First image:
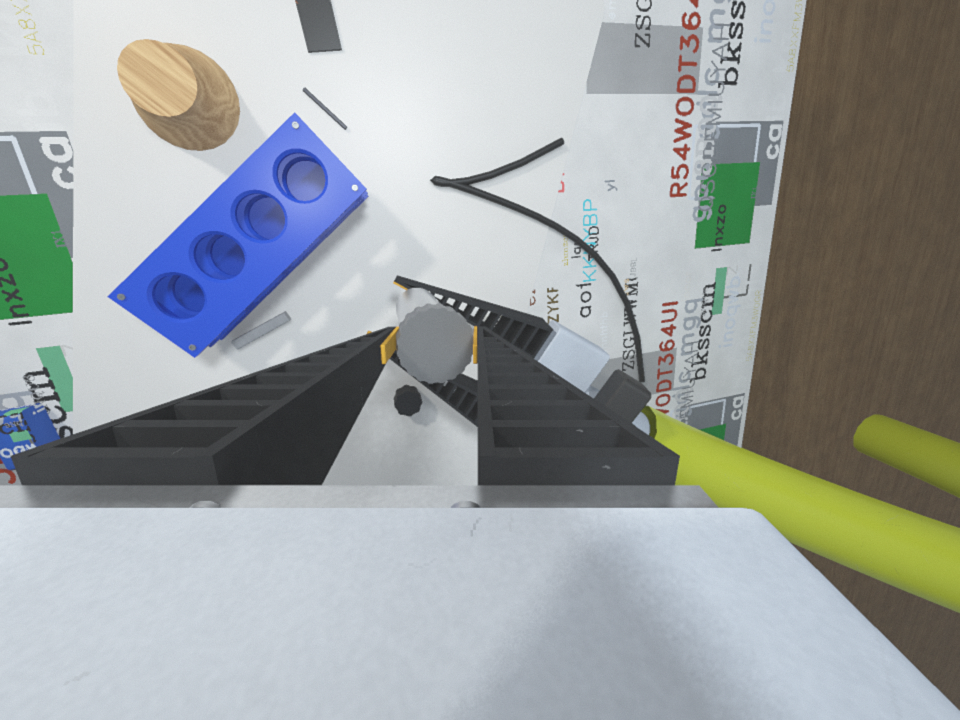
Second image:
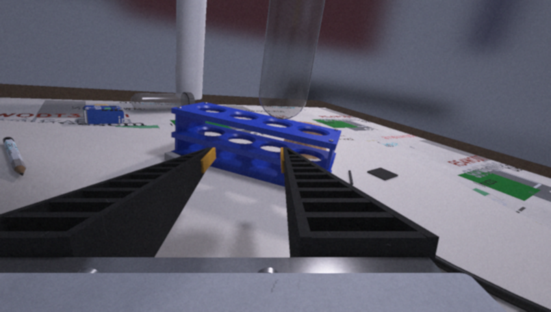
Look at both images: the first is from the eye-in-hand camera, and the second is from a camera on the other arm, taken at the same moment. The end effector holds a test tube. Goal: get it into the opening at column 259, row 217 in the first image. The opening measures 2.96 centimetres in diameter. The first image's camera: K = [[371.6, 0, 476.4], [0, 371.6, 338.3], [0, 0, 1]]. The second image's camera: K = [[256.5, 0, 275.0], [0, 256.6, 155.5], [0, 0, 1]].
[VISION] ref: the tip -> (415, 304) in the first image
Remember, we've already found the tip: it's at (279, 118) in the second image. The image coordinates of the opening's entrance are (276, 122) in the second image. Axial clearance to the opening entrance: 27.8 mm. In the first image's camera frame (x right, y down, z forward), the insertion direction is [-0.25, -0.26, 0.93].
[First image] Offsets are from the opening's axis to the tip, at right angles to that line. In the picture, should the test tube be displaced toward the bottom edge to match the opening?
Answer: No
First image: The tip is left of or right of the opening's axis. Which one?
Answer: right
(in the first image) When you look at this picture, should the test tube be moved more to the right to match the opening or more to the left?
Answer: left
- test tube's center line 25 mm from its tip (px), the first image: (418, 311)
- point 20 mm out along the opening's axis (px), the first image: (249, 215)
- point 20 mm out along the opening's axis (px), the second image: (279, 103)
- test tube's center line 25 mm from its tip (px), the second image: (286, 72)
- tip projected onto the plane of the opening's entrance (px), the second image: (273, 162)
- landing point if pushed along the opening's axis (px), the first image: (411, 298)
